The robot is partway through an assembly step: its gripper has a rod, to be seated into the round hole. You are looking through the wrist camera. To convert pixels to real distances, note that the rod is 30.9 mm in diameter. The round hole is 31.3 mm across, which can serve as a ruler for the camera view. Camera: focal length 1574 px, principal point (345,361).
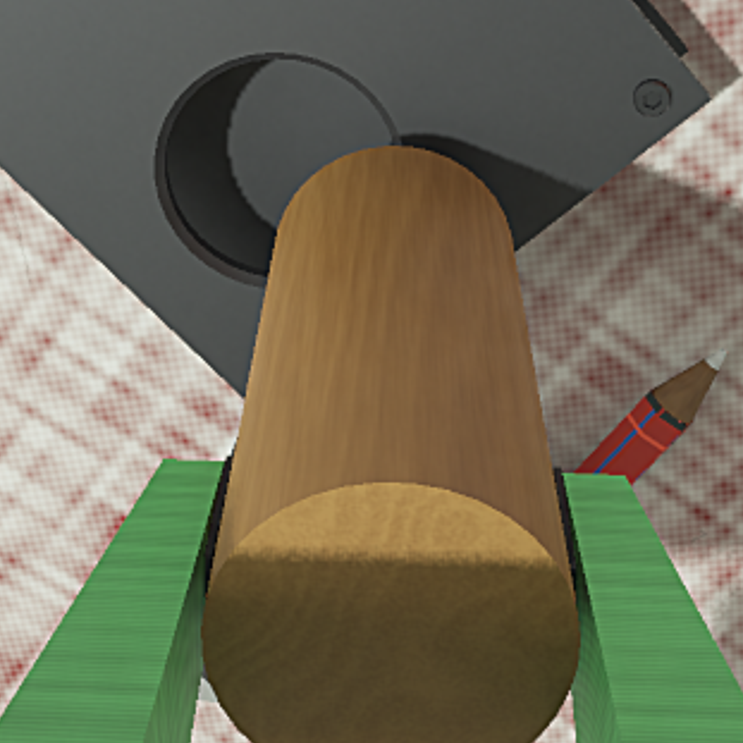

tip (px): (393,260)
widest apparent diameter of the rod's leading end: 239 px
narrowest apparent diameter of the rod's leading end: 220 px
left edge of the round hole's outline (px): (163,160)
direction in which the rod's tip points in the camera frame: [0.03, -0.43, 0.90]
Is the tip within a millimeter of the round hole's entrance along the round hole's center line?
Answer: no
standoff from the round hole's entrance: 10.5 mm
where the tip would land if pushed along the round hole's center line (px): (395,228)
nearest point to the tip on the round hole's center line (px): (273,206)
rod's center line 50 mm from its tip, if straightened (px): (383,466)
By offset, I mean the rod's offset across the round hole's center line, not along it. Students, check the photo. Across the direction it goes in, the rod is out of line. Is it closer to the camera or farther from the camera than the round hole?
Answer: Farther
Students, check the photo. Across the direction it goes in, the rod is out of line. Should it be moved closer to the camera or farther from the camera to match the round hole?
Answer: Closer
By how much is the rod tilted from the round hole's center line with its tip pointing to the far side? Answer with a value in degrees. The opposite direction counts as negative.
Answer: 3
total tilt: 3°
